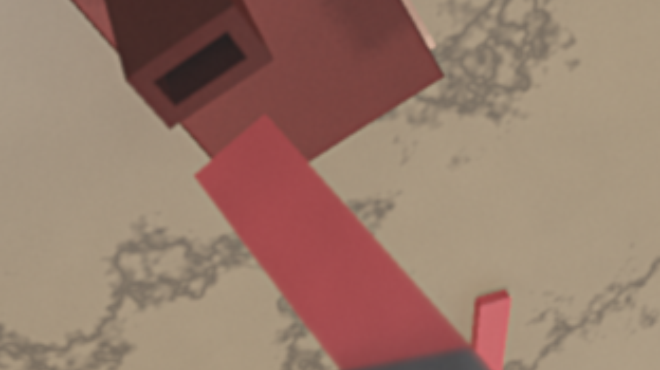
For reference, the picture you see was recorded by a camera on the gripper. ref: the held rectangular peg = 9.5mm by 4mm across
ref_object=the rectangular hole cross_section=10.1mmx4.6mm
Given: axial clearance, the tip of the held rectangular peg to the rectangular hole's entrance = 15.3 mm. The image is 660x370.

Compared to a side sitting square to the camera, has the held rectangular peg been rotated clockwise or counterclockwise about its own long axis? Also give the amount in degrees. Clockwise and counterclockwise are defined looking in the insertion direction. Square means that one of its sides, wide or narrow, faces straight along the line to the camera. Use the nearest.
2 degrees counterclockwise
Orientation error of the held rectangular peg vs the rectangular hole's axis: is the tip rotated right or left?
left
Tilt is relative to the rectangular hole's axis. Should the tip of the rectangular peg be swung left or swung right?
It should be swung right.
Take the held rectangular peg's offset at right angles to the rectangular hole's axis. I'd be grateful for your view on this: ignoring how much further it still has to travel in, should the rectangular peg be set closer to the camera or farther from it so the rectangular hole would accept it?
closer
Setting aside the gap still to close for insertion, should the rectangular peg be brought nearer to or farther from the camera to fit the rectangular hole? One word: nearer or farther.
nearer
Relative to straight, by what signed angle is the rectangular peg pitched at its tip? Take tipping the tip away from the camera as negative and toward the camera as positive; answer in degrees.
+5°
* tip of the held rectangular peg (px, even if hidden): [236, 152]
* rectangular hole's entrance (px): [200, 69]
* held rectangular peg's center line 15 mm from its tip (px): [309, 242]
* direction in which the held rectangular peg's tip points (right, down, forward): [-0.56, -0.65, 0.51]
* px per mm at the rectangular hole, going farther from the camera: 7.3
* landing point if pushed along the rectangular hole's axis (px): [205, 74]
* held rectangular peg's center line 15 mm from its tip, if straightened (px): [275, 249]
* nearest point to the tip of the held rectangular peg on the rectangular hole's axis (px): [231, 147]
